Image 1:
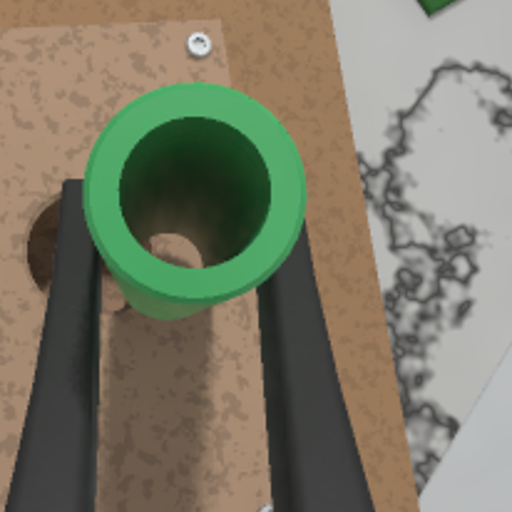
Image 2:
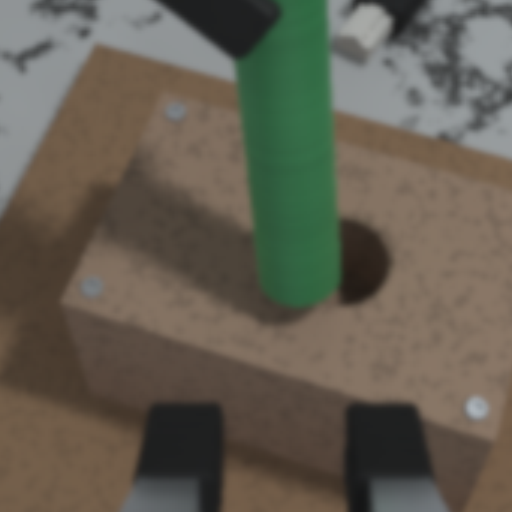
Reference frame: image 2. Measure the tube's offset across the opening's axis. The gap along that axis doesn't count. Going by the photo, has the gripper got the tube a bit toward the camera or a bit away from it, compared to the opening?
A bit toward the camera, 10 mm.
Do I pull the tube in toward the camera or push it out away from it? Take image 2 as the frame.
Push it out away from the camera, 10 mm.
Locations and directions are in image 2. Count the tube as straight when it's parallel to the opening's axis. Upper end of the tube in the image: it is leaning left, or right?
left
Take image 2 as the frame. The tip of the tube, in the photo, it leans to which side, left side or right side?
right
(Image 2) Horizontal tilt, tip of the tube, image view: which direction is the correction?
Left
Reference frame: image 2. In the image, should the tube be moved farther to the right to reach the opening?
Yes
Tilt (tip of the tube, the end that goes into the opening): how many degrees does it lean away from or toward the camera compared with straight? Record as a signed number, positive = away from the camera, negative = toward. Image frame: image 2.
-14°
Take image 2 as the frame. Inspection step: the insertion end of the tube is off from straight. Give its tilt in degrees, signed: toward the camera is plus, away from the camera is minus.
14°
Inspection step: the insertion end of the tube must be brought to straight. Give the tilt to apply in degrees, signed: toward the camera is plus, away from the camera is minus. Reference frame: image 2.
-14°
